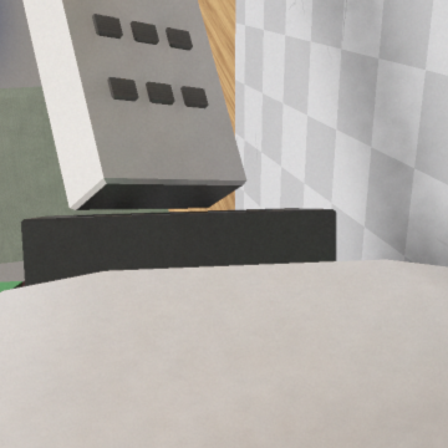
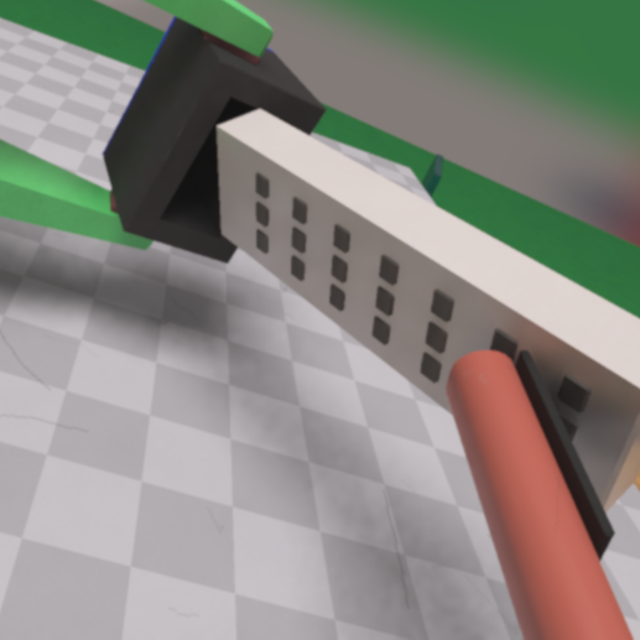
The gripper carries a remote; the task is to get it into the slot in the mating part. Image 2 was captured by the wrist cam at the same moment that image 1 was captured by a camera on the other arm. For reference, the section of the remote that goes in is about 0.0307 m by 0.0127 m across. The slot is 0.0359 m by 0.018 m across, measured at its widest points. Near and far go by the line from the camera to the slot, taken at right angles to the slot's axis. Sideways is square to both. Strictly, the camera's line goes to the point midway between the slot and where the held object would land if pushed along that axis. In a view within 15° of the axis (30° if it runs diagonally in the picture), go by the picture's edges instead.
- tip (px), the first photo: [162, 197]
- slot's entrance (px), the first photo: [176, 212]
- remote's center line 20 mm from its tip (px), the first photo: [137, 96]
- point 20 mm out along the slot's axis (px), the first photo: [172, 97]
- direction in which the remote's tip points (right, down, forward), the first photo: [0.25, 0.95, -0.17]
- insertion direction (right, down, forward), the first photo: [0.03, 0.99, 0.13]
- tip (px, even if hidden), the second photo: [238, 172]
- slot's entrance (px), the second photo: [224, 171]
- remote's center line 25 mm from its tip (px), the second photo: [308, 219]
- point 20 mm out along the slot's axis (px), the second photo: [249, 216]
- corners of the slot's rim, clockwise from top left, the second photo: [230, 96], [291, 123], [219, 238], [159, 218]
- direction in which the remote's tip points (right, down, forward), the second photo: [-0.60, -0.43, 0.68]
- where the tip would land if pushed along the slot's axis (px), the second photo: [235, 166]
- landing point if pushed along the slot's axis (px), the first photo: [163, 213]
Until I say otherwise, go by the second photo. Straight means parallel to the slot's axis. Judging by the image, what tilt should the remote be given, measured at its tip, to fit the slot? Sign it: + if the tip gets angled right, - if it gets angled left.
19°
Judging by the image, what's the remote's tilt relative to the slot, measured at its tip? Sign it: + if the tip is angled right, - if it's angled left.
-19°
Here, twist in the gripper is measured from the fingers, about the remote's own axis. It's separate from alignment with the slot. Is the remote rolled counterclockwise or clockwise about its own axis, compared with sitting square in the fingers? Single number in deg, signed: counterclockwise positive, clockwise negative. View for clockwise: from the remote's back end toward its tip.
3
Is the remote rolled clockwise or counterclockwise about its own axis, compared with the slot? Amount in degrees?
33° counterclockwise
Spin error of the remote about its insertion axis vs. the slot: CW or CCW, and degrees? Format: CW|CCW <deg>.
CCW 33
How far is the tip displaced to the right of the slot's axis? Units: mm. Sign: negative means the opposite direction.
3
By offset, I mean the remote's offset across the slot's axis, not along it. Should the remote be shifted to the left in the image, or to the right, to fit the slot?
It should be shifted to the left.
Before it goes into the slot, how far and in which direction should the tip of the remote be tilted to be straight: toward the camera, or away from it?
10° away from the camera
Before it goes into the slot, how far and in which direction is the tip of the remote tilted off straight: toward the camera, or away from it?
10° toward the camera
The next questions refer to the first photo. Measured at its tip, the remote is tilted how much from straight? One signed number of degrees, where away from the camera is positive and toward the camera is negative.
-18°
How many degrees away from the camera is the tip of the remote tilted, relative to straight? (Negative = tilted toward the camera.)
-18°
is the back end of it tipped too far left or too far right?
left
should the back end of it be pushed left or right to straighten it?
right
